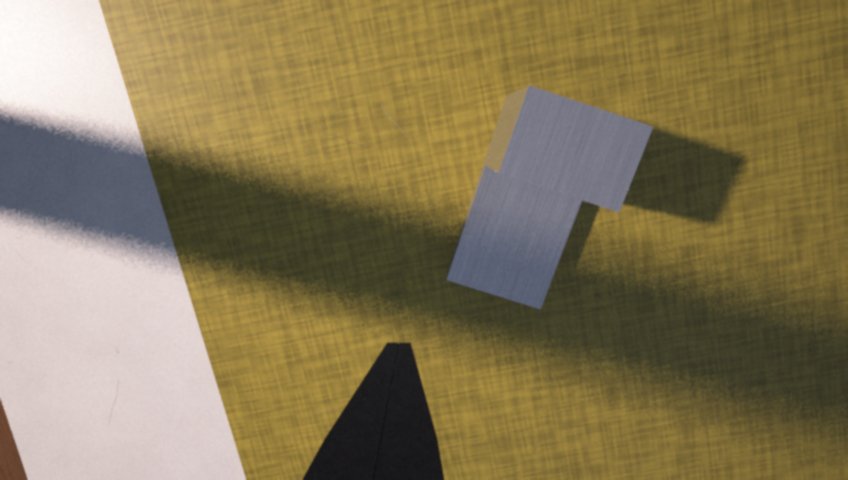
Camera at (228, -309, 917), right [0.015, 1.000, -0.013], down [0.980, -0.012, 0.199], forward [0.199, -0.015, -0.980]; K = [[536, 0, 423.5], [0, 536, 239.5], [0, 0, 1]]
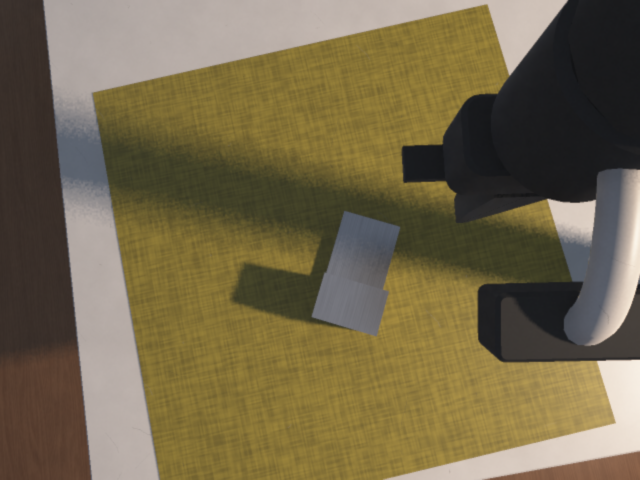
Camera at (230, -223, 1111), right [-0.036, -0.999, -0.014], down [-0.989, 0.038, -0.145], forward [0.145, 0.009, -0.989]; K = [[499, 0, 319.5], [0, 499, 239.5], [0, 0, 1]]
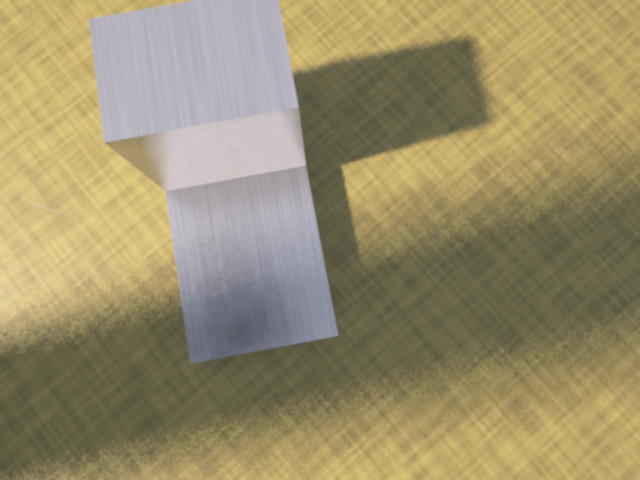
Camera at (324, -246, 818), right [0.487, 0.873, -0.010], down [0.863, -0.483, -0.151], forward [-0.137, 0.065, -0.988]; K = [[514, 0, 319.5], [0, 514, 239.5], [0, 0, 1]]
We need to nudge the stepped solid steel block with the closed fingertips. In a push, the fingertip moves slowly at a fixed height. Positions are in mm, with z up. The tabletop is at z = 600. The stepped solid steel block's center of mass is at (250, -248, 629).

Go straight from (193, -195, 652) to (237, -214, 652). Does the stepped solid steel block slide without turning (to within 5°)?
No
